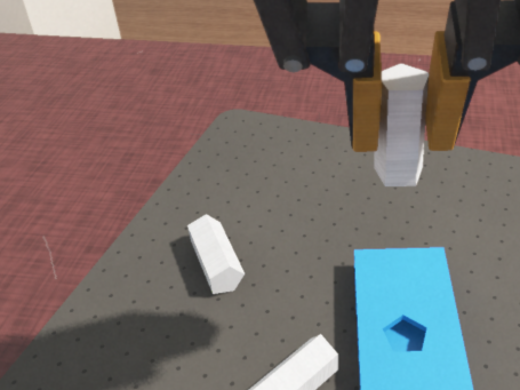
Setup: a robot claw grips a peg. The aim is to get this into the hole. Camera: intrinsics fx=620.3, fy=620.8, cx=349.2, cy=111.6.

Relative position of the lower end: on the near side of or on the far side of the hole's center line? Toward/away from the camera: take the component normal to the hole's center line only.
Far side

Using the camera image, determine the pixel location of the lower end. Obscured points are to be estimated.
(398, 172)

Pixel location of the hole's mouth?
(405, 334)

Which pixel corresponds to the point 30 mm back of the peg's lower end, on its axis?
(402, 94)

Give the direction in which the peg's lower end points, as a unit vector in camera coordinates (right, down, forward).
[0.00, 0.83, 0.56]

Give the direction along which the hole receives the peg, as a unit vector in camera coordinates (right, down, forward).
[0.00, 0.83, 0.56]

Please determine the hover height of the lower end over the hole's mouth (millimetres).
79.5 mm

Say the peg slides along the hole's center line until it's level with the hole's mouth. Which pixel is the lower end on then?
(390, 326)

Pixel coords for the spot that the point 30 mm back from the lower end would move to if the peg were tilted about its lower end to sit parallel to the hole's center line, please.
(402, 94)

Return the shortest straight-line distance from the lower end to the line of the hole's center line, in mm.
6.6 mm
